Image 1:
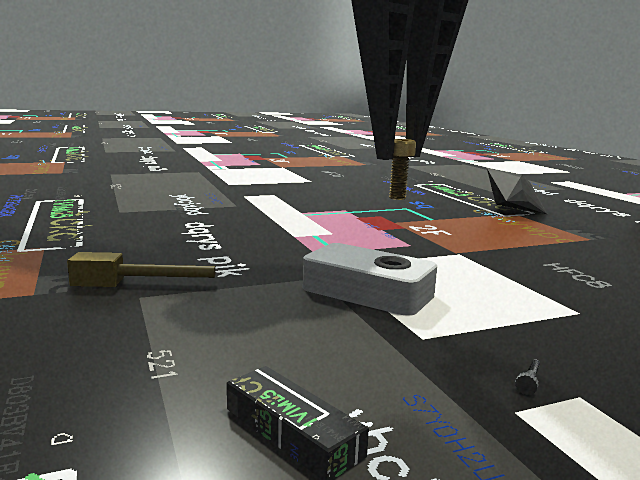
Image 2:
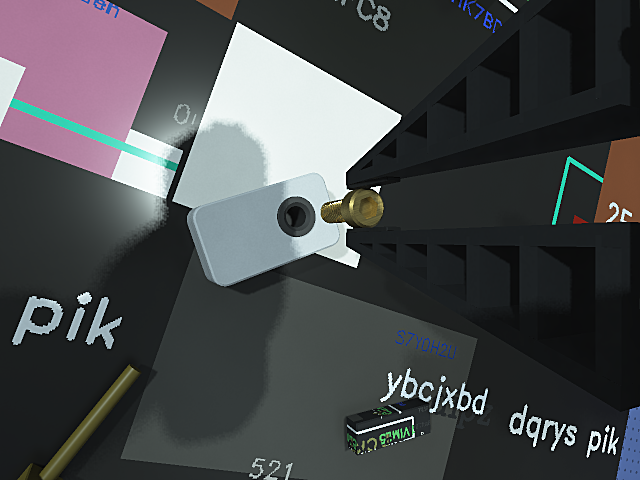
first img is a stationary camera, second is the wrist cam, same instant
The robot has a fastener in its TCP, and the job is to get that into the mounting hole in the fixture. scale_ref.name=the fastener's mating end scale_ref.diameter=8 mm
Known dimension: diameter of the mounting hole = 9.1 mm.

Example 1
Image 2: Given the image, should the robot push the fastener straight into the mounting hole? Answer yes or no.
Yes. It's lined up and straight, so push it straight in.
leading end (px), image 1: (397, 198)
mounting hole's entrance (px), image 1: (392, 261)
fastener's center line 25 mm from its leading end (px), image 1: (401, 142)
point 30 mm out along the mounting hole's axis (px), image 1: (397, 198)
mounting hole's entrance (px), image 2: (297, 216)
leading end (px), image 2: (329, 212)
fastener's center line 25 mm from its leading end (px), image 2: (366, 208)
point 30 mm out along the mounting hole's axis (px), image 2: (329, 212)
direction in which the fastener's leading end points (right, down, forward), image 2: [-0.43, 0.00, 0.90]
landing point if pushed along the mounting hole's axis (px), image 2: (297, 216)
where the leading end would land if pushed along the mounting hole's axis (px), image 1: (392, 261)
